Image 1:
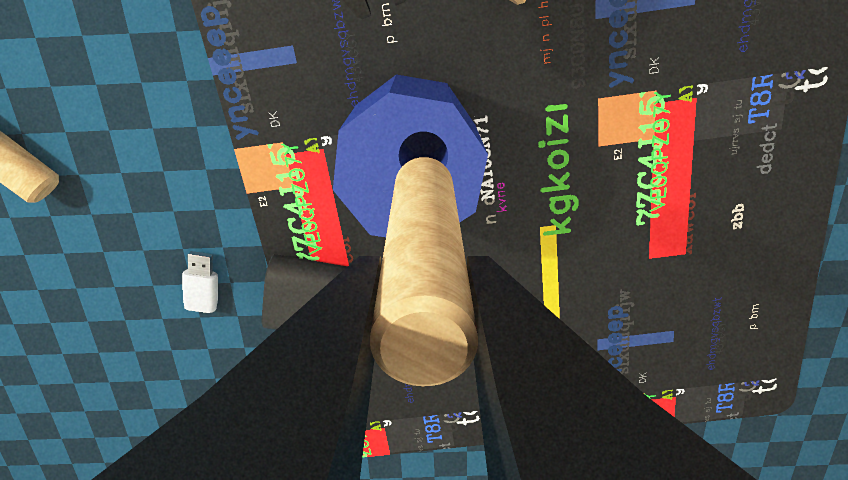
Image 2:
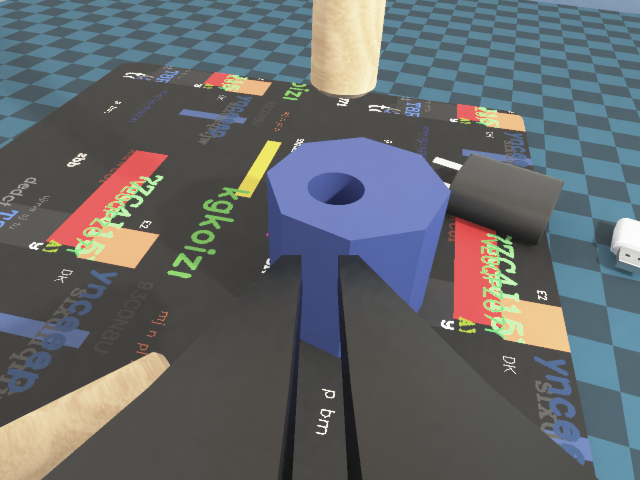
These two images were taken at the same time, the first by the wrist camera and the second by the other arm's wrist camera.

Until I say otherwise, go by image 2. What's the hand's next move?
It's lined up and straight, so push it straight in.
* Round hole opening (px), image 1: [423, 156]
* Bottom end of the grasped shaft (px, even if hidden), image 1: [423, 183]
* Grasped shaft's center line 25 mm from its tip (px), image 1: [423, 209]
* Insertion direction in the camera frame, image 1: [0.00, -0.41, 0.91]
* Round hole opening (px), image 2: [336, 188]
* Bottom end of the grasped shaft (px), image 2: [342, 87]
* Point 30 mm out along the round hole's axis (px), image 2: [342, 106]
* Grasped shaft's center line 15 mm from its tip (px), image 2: [346, 35]
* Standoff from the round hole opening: 36 mm
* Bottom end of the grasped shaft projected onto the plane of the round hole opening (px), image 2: [335, 187]
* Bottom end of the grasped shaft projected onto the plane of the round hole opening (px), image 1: [423, 156]
